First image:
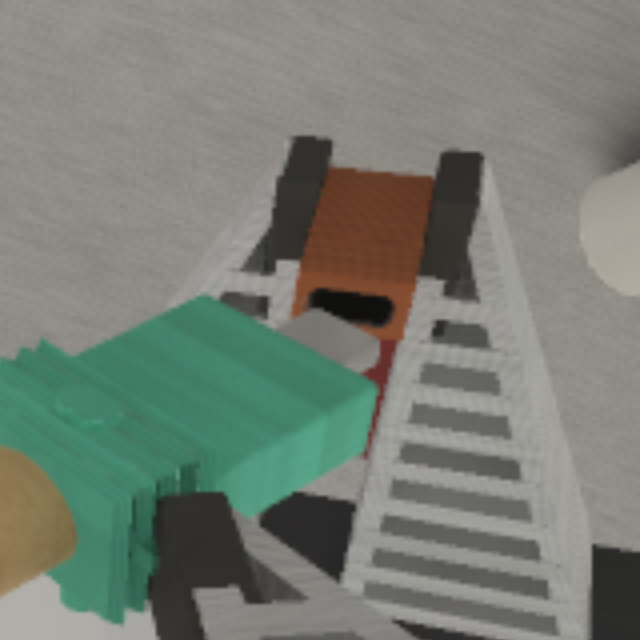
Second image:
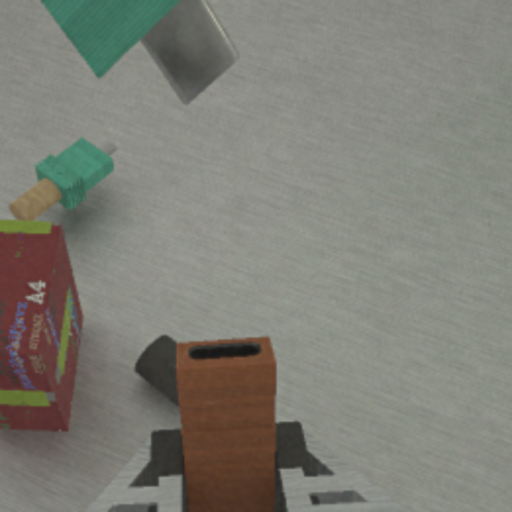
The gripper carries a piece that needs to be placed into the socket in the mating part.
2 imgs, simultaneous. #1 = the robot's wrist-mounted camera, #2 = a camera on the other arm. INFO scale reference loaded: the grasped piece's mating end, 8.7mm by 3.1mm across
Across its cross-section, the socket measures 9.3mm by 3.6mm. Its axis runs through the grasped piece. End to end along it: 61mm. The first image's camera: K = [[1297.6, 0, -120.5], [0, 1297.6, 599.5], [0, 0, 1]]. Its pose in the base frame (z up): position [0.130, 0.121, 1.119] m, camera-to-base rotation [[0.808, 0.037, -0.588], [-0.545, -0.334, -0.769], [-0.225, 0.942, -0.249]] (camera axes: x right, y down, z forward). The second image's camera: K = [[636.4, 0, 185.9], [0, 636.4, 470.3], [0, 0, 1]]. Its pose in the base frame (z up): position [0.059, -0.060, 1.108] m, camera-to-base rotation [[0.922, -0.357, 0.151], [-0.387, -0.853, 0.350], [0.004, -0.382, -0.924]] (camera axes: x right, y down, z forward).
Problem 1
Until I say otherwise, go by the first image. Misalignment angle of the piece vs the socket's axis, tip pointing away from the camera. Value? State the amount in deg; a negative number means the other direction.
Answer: -1
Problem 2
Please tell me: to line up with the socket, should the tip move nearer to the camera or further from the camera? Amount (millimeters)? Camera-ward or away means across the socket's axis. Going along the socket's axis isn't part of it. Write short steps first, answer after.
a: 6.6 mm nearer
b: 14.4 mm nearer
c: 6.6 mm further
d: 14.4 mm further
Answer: The first image: tip at (344, 335), socket at (350, 308)
The second image: tip at (212, 81), socket at (224, 350)
Let g be the gap along the axis, d the offset away from the first image's camera, and s the offset to the right in the first image
s ≈ 0.1 mm
In the first image it looks 2.6 mm out along the axis: 0.5 g + 0.86 d = 2.6
In the second image it looks 33.3 mm out along the axis: 0.89 g - 0.46 d + 0.01 s = 33.3
Solving: g = 30.0 mm, d = -14.4 mm
Answer: d
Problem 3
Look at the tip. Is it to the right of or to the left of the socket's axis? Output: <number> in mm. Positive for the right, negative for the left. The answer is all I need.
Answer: 0.1
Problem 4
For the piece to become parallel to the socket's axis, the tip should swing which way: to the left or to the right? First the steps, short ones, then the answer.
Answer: Tip at (344, 335)
30 mm back along its center line: (111, 459)
If it were straight, that would be at (298, 529)
The difference has a component of 201.9 px to the left
At about 12.12 px/mm, that's 201.9 / 12.12 = 16.7 mm
Its tail end leans asin(16.7 / 30) = 34° that way, so its tip points to the right
Answer: Left
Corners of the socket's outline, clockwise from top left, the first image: (312, 289), (393, 300), (387, 326), (307, 315)
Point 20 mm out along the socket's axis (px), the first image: (328, 401)
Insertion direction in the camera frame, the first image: [0.36, -0.66, 0.66]
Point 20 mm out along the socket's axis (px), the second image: (218, 196)
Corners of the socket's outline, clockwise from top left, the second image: (190, 347), (257, 342), (259, 354), (190, 359)
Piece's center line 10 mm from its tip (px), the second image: (161, 2)
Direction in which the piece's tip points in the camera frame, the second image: [0.61, 0.62, 0.50]
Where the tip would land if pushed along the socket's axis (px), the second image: (221, 307)
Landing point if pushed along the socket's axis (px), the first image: (377, 195)
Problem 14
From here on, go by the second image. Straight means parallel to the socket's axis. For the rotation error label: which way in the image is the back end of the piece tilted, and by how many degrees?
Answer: Left, 34°
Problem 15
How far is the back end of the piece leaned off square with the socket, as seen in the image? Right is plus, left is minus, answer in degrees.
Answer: -34°
